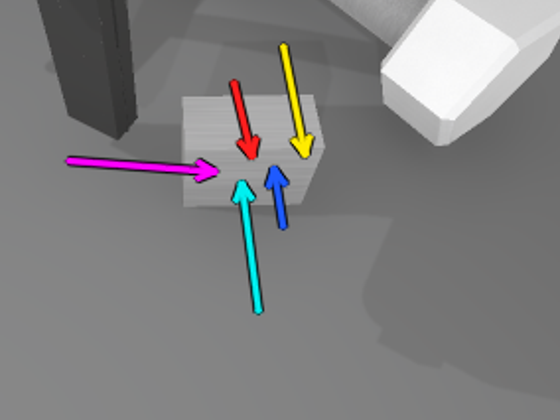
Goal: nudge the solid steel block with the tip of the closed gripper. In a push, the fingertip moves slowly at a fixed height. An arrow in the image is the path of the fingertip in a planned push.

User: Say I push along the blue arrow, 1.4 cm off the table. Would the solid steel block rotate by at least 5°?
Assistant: Yes
